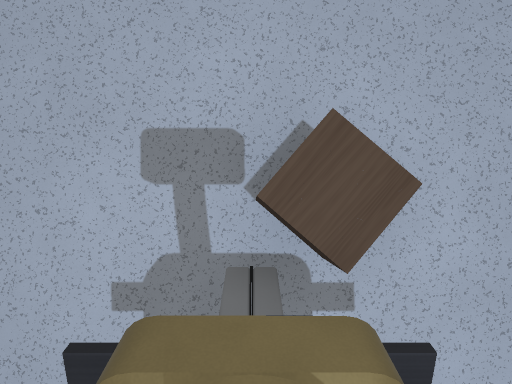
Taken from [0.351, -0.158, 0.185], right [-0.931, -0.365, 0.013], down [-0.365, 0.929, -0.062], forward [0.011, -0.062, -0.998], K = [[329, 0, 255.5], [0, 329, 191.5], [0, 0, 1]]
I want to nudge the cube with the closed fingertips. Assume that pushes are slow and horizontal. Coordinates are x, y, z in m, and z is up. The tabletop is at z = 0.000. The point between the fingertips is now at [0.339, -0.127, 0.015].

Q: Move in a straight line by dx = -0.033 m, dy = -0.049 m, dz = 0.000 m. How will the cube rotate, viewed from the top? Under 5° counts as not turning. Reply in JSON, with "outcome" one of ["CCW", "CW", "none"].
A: {"outcome": "CCW"}

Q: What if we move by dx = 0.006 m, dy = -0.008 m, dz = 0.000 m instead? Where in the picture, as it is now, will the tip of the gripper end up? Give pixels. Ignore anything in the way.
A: [245, 259]
